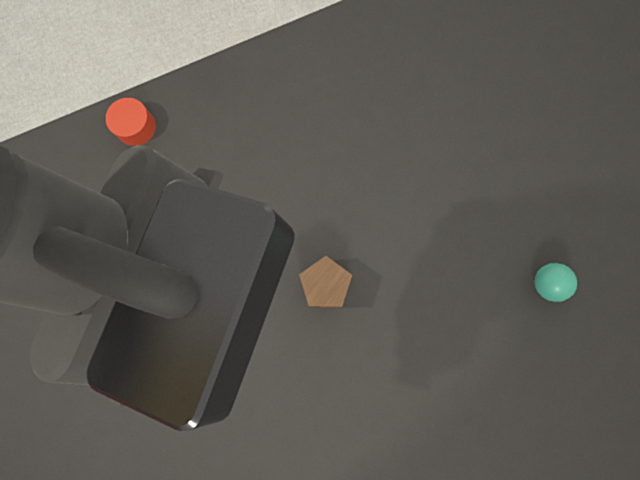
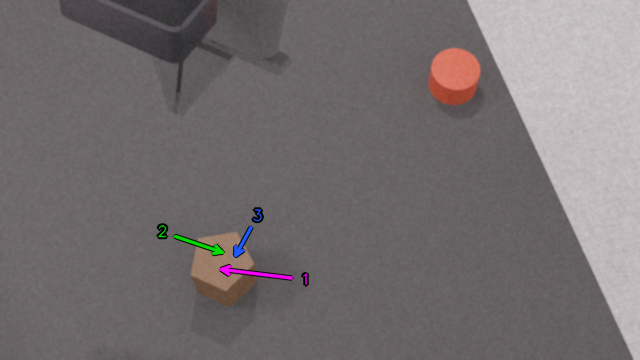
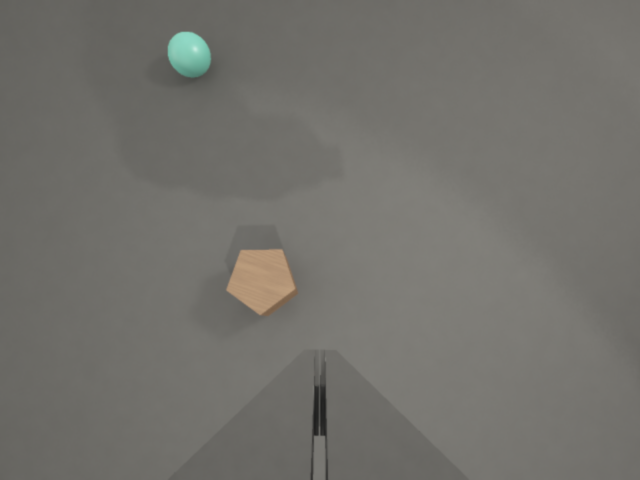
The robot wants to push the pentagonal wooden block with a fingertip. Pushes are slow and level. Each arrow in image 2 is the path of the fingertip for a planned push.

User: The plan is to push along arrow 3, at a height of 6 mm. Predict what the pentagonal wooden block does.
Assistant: It slides along with almost no turn.
